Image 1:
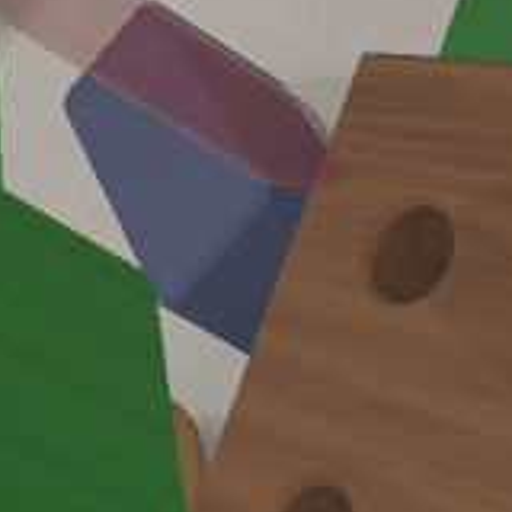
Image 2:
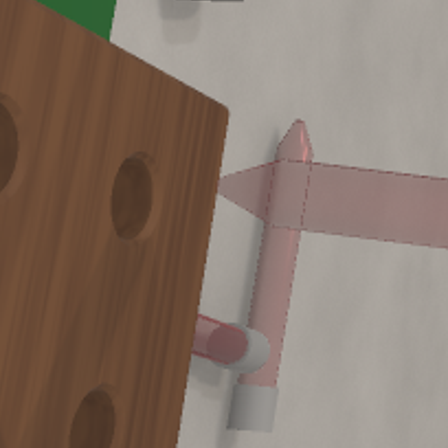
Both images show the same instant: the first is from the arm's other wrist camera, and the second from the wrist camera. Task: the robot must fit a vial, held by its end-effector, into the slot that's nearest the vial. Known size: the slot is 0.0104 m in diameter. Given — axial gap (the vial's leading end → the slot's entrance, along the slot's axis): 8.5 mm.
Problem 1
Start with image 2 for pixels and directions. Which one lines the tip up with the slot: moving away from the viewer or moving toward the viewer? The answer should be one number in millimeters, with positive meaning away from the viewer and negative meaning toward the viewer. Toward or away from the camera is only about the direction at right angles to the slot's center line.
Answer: -4.0
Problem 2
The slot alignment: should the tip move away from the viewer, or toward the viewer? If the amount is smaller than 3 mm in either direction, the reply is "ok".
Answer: Toward
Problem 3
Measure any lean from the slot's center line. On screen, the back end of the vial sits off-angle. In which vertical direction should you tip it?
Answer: Up
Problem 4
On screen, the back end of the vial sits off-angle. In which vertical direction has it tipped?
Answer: Down
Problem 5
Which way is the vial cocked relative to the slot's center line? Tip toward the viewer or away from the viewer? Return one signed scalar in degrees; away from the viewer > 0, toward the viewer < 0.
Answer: +1
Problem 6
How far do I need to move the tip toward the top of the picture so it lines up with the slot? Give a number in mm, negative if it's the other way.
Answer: -2.4
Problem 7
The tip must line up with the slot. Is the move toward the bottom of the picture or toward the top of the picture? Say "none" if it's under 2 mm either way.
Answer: Down
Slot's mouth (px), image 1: (406, 250)
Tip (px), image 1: (338, 176)
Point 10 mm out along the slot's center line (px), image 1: (336, 207)
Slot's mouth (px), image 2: (137, 198)
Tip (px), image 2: (220, 185)
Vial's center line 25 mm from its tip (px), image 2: (410, 209)
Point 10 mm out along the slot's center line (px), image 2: (215, 204)
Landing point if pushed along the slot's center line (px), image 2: (155, 180)
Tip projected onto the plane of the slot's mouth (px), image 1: (396, 213)
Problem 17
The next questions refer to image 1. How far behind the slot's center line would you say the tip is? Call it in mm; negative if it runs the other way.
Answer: +3.9
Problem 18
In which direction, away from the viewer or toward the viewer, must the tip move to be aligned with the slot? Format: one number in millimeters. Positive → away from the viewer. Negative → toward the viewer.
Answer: -3.9
